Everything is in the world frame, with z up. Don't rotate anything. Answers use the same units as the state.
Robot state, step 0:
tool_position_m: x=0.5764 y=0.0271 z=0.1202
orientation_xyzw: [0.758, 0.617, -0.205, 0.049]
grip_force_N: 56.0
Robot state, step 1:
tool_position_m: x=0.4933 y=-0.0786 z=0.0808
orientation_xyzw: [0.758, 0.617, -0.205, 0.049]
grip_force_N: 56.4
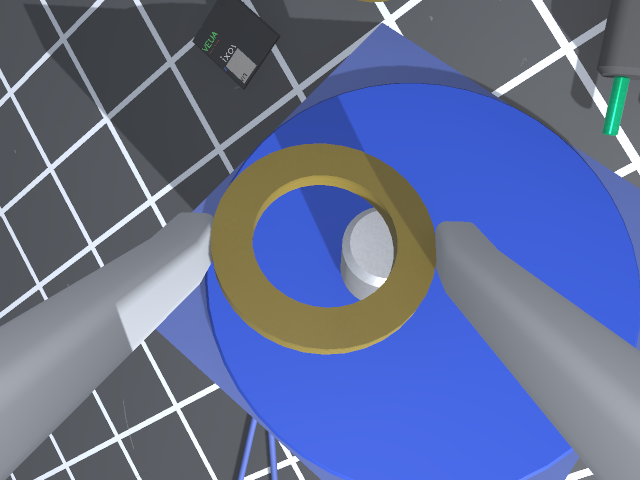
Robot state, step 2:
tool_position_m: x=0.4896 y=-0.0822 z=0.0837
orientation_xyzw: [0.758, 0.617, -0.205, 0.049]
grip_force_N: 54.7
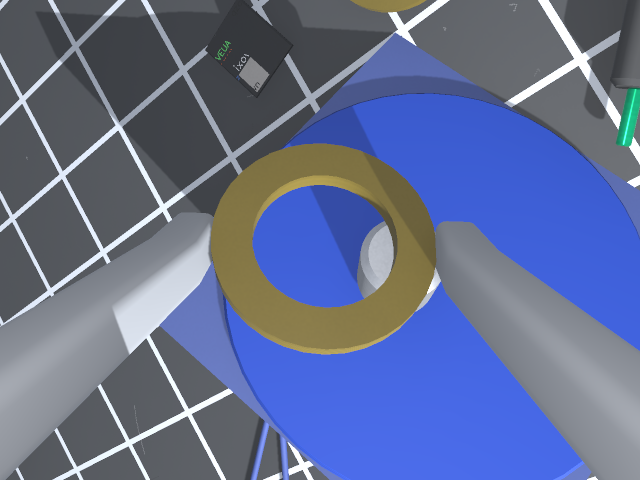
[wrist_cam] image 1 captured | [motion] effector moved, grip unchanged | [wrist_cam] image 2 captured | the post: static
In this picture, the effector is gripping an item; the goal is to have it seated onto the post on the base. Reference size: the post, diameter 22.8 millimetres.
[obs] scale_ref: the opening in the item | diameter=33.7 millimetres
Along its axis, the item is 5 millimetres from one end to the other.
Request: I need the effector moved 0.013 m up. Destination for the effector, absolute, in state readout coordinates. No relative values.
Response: x=0.4896 y=-0.0822 z=0.0967
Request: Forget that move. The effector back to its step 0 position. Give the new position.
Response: x=0.5764 y=0.0271 z=0.1202
